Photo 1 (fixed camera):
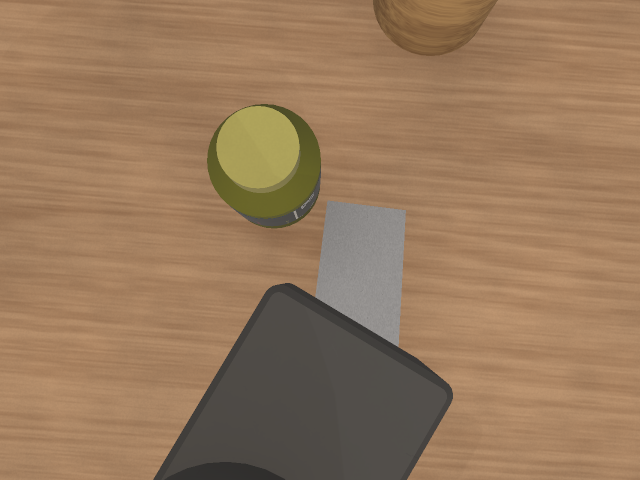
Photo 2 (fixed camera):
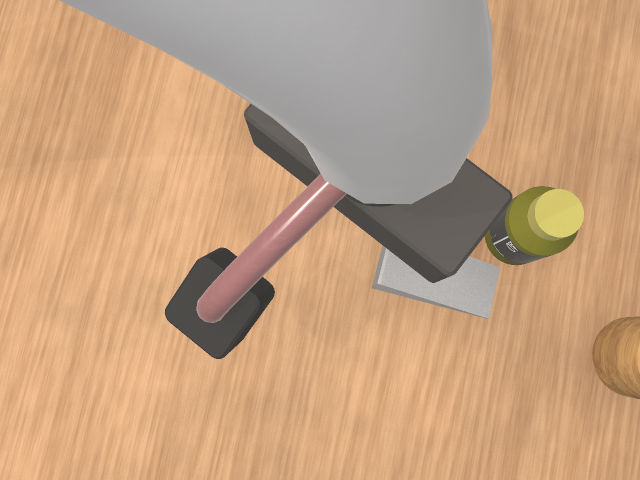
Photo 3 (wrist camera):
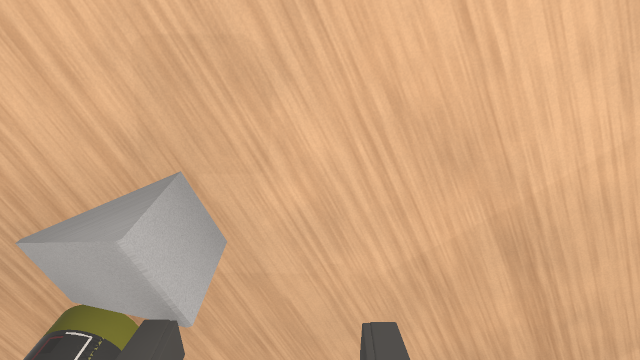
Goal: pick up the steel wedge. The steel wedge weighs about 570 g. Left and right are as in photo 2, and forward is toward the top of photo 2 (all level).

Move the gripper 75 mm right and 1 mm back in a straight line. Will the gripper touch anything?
Yes.
